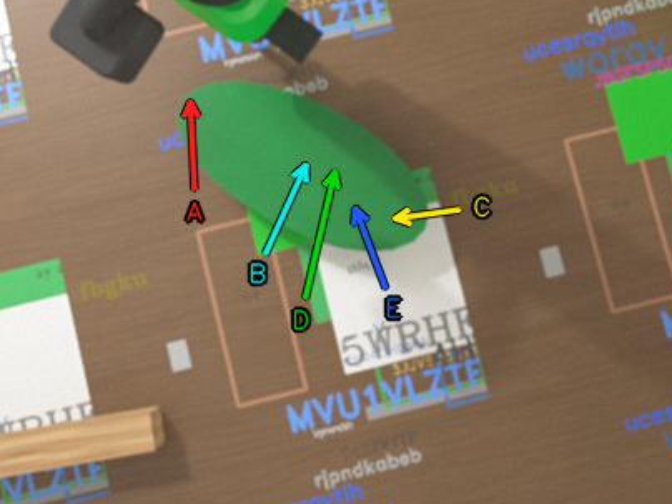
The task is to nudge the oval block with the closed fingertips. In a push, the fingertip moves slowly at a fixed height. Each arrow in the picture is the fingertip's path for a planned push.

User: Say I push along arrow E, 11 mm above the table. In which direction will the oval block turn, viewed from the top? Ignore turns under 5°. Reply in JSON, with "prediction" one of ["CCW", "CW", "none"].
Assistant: {"prediction": "CCW"}
